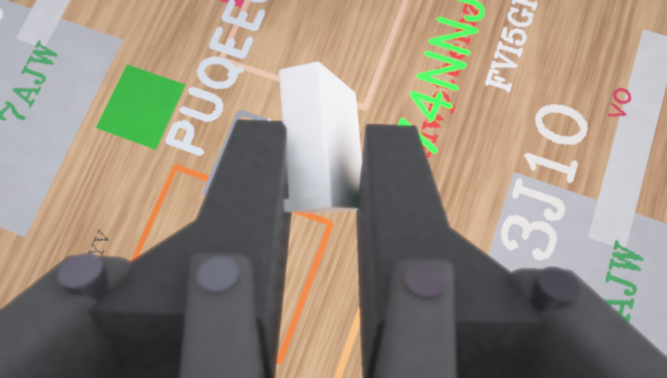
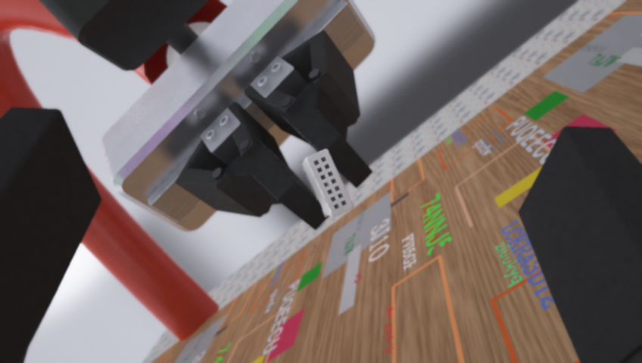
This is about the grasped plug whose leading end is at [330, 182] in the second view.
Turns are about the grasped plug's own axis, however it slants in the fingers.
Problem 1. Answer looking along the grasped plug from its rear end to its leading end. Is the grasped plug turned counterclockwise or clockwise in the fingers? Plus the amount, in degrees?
counterclockwise, 21°

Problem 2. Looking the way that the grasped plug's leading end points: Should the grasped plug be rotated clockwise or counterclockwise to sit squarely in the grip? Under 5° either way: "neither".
clockwise

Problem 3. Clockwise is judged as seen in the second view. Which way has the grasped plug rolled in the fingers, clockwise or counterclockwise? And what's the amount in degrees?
clockwise, 21°
